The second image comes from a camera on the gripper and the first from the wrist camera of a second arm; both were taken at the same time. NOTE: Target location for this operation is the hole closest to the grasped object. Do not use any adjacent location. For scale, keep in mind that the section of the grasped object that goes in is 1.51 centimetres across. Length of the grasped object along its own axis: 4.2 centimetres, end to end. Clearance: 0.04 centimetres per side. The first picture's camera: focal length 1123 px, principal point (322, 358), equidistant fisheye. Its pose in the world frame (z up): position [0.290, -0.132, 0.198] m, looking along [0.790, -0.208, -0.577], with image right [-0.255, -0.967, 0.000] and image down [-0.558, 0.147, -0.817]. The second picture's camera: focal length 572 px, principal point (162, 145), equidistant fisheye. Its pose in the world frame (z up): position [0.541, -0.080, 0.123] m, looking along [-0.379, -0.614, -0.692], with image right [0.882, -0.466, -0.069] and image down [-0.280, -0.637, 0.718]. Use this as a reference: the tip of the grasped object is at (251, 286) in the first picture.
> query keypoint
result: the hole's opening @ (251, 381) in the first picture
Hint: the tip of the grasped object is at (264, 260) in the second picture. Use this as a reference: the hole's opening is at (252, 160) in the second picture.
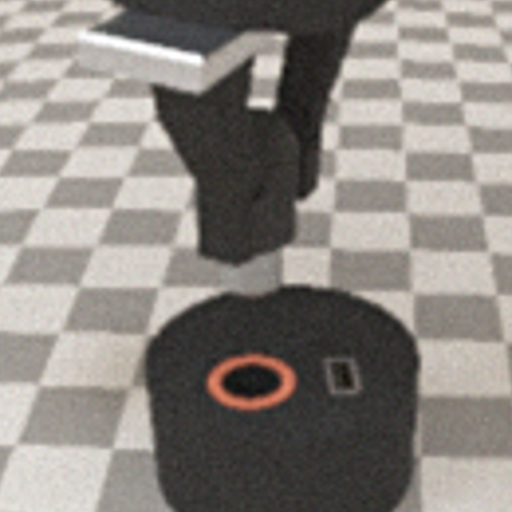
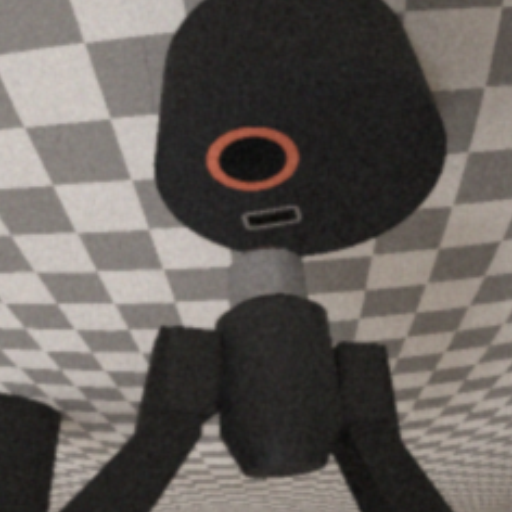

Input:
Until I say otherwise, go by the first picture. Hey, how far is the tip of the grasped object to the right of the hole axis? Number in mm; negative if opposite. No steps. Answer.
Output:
1
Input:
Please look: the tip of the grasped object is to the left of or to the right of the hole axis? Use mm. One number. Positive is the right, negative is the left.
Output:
1
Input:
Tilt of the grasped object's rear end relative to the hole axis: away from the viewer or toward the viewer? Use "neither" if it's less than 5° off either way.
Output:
neither
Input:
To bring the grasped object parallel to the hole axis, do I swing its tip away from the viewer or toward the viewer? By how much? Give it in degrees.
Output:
3° away
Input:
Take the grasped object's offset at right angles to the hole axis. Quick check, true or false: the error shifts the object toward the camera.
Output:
False
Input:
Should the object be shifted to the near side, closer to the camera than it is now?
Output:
Yes
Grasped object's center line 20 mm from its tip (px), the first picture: (250, 208)
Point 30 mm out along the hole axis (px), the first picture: (246, 276)
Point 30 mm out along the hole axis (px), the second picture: (257, 274)
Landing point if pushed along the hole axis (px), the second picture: (259, 162)
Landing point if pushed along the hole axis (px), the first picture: (255, 378)
